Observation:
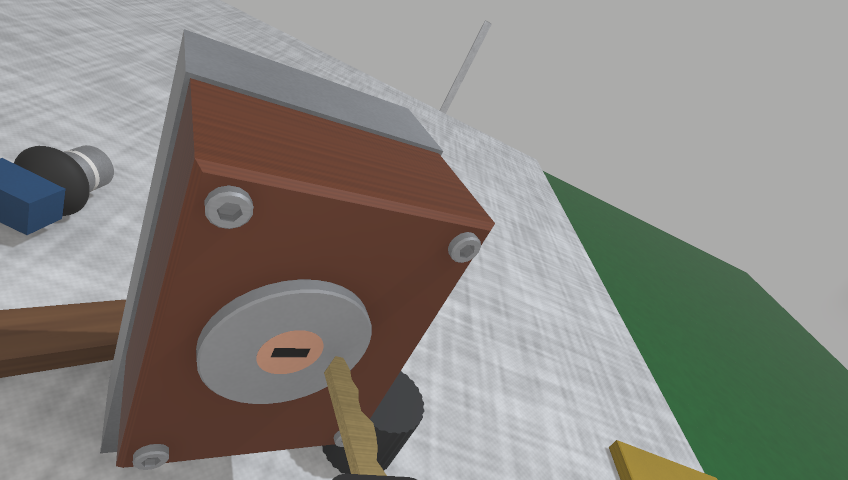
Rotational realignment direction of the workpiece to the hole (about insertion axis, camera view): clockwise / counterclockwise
counterclockwise
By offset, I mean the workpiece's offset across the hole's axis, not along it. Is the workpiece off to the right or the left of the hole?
It's off to the right.
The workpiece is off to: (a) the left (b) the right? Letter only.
b
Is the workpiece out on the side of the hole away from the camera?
Yes
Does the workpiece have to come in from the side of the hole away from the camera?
Yes
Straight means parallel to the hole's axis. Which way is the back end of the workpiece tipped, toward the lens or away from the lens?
Toward the lens
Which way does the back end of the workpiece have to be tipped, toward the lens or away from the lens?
Away from the lens
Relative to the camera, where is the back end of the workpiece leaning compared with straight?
Toward the camera
